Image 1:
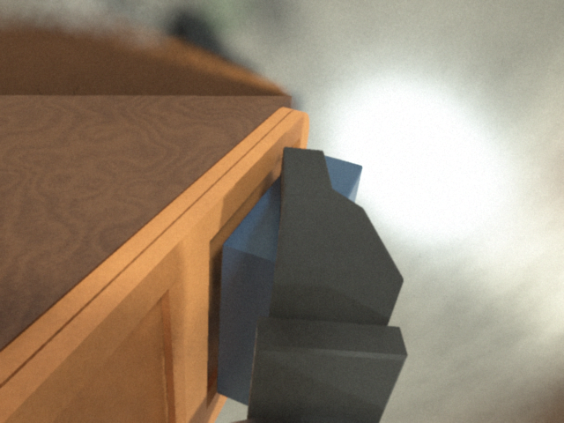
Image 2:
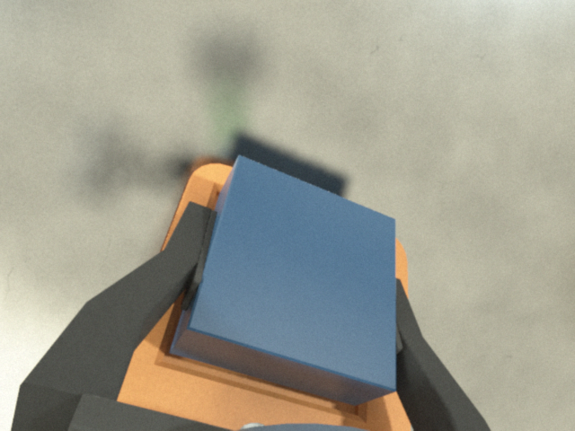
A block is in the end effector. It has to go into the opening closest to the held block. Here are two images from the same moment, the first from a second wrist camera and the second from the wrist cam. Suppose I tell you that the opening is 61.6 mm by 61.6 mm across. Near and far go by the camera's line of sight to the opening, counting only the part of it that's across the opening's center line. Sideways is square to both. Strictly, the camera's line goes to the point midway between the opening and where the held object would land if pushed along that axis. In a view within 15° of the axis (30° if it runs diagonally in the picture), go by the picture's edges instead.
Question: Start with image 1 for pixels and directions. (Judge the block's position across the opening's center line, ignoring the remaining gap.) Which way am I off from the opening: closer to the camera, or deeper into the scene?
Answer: Closer to the camera.
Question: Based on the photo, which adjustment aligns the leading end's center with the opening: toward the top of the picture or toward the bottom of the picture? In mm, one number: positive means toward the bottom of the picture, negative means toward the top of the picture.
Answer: 0.5
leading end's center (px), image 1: (260, 264)
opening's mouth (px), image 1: (256, 265)
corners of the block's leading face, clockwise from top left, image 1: (300, 148), (281, 276), (215, 392), (221, 244)
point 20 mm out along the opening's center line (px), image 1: (315, 284)
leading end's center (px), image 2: (282, 291)
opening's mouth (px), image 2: (284, 292)
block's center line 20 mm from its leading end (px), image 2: (308, 265)
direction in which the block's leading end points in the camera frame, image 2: [-0.40, 0.51, 0.77]
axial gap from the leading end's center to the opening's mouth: 1.3 mm
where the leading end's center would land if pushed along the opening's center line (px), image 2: (280, 293)
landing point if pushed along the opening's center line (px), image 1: (256, 263)
